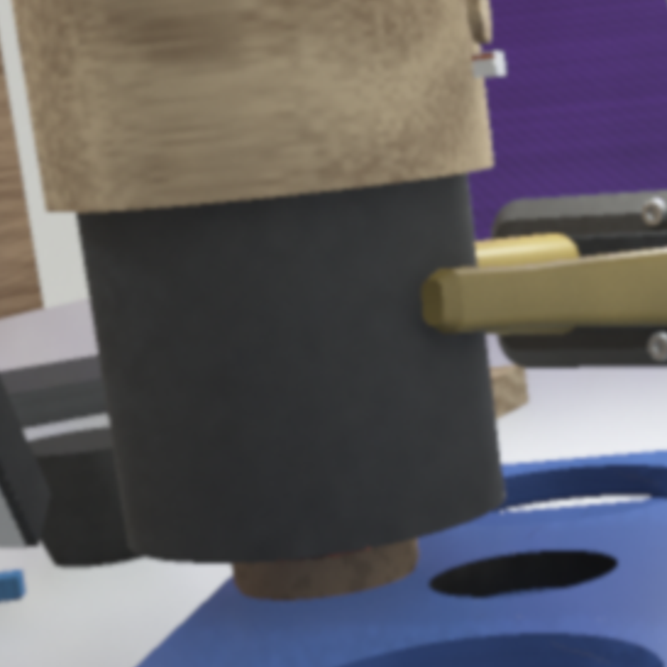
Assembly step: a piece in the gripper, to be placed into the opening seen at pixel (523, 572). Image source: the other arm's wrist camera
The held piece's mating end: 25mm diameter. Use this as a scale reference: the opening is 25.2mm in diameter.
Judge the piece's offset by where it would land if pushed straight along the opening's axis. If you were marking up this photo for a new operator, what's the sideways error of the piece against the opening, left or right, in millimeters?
Left, 26 mm

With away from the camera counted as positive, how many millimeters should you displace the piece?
-12 mm

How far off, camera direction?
12 mm too far from the camera.

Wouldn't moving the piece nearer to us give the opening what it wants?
Yes
